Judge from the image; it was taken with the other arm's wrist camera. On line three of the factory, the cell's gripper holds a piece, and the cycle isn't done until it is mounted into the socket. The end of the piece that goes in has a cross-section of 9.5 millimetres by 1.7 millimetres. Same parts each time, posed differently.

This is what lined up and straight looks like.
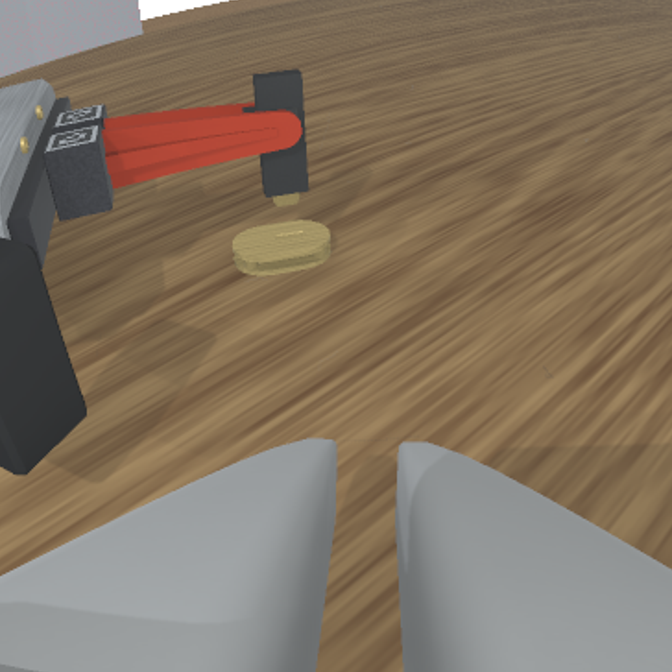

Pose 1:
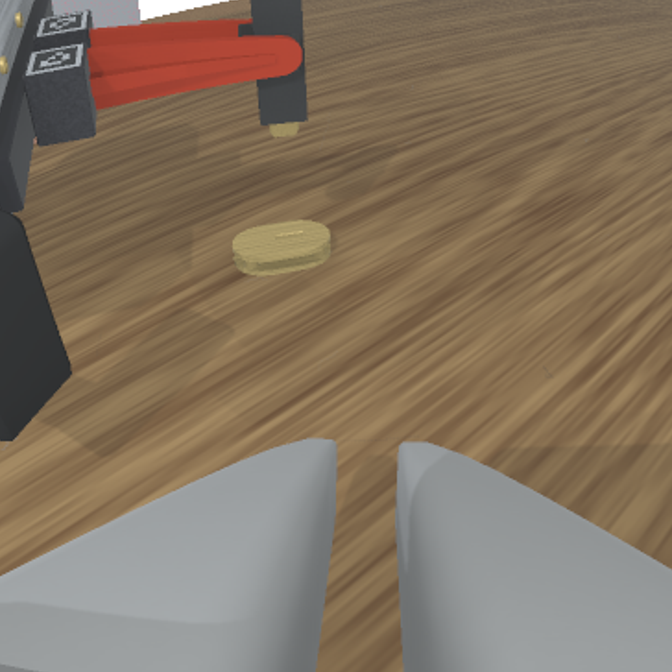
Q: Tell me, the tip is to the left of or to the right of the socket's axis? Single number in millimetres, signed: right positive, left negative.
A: 1

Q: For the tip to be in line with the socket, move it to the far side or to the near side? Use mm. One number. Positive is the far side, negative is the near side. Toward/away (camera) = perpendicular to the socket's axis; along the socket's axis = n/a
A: 4

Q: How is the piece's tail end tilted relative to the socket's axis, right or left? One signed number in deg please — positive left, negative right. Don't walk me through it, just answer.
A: 0
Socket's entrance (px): (289, 234)

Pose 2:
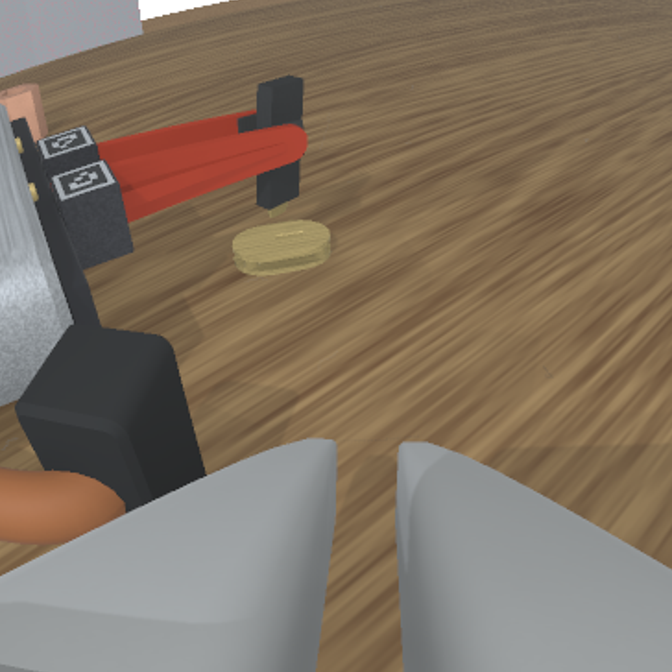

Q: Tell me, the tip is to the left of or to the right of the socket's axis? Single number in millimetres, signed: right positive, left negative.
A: -3

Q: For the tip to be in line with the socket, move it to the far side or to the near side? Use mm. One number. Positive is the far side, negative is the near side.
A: 5

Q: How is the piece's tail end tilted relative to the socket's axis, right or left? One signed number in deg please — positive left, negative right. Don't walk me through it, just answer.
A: -5
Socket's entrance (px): (289, 234)

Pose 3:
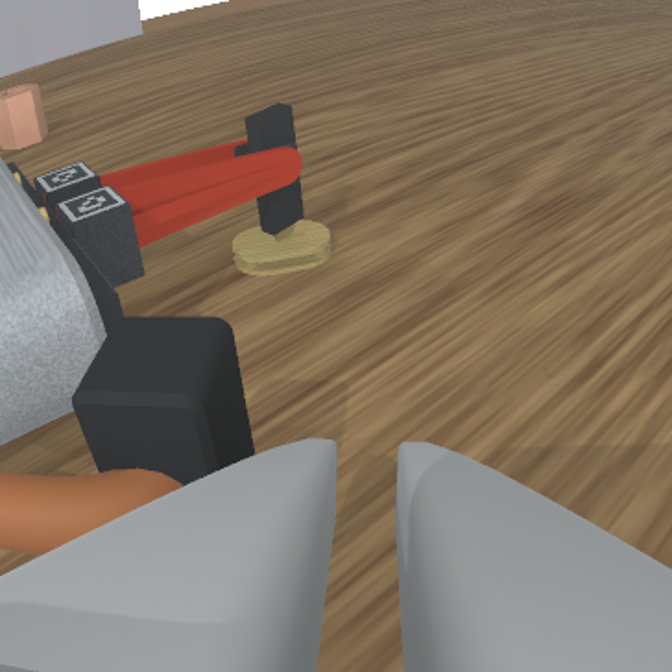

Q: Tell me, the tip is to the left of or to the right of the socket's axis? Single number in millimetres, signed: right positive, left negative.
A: -2

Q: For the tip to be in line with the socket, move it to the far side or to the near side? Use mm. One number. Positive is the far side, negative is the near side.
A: 4

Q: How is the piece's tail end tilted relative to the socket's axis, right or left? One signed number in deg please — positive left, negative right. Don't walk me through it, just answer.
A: 2
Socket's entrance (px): (289, 234)
